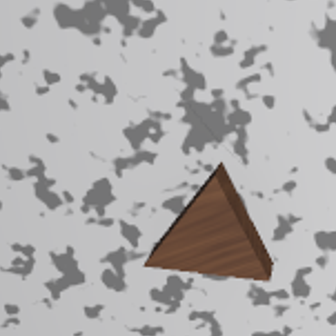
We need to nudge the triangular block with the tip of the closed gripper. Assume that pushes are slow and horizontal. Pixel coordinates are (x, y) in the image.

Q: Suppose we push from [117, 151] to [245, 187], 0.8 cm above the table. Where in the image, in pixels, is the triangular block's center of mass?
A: [213, 234]

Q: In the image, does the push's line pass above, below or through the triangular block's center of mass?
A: Above it

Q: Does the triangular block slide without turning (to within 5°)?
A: No
